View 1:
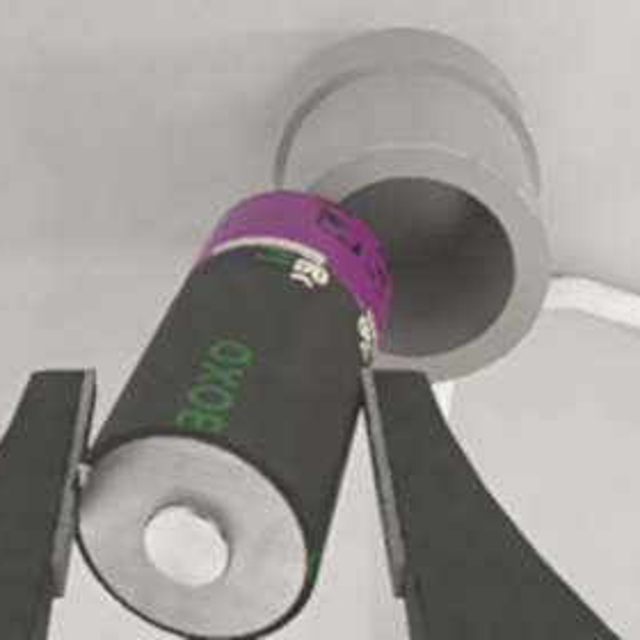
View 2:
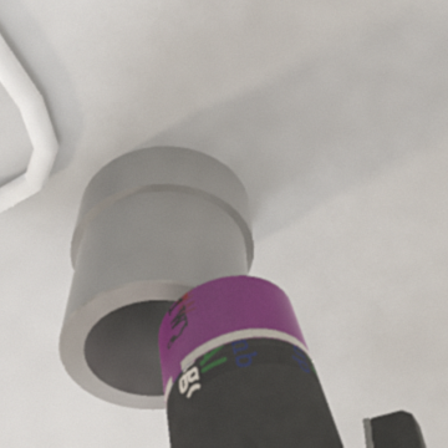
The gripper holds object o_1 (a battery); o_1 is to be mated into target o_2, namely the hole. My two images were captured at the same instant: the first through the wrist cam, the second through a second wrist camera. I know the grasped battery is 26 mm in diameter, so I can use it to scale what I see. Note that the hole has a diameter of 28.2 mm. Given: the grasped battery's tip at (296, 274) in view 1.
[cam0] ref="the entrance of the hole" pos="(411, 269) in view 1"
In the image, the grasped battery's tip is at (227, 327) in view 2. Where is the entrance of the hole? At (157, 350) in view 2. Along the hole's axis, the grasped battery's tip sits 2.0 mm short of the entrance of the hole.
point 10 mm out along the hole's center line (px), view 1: (414, 310)
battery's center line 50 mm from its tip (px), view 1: (189, 539)
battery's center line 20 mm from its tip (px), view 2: (249, 420)
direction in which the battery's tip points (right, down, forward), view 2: [-0.24, -0.42, 0.88]
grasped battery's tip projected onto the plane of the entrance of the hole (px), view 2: (227, 319)
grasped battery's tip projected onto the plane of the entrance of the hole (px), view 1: (297, 266)

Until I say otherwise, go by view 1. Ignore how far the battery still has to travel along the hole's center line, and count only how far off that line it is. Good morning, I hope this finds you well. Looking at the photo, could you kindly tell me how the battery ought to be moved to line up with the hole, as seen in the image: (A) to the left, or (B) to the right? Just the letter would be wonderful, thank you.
B

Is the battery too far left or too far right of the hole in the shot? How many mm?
Left, 15.7 mm

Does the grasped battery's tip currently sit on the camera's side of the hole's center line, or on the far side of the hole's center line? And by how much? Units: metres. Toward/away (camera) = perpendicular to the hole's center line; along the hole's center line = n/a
far side, 0.0004 m

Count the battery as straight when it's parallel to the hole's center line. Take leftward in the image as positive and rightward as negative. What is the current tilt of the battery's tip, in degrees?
-9°

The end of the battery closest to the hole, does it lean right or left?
It leans right.
